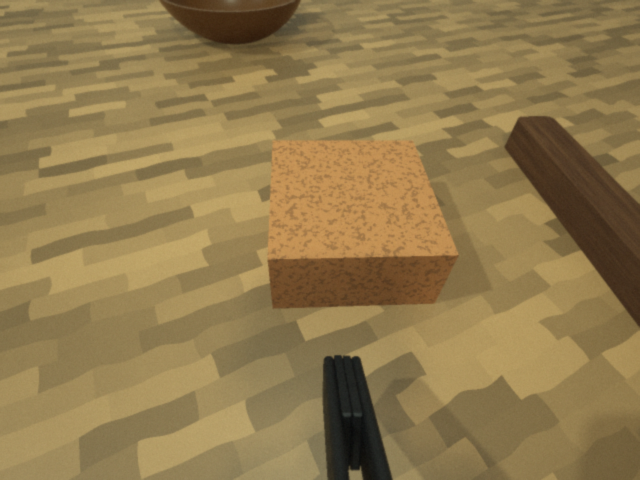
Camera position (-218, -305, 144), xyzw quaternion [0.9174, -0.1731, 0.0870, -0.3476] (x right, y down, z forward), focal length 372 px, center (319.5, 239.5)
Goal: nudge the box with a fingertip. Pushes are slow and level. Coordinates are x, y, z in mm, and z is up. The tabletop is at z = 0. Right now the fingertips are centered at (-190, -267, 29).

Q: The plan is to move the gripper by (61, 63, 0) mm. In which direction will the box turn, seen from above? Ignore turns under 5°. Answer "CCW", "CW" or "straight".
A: CCW

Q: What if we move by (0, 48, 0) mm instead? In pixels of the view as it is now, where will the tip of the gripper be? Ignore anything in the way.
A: (290, 265)

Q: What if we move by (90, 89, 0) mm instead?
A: (426, 159)
